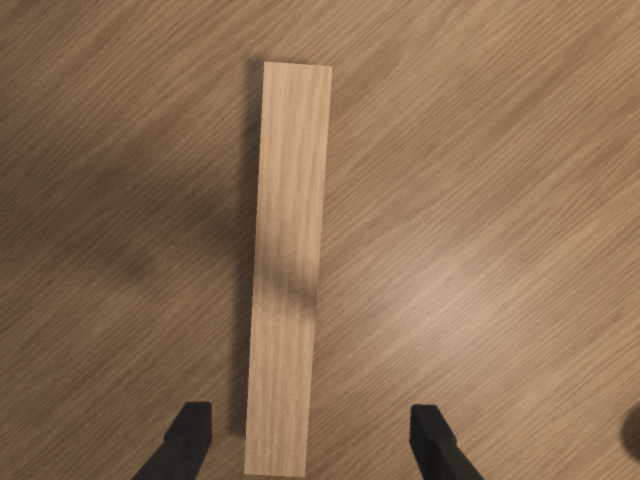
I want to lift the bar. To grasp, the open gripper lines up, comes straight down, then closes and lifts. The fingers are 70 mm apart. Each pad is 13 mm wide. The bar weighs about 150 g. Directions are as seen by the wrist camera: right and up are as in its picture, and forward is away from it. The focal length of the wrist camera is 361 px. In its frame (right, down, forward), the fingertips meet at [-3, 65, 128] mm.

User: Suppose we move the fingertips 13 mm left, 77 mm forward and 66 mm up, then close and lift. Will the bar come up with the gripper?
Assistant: Yes

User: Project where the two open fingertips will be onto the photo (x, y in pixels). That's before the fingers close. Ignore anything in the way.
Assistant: [229, 236] and [352, 238]

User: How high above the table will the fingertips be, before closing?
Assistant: 21 mm

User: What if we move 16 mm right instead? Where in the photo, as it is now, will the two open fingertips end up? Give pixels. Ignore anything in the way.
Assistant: [257, 422] and [453, 424]
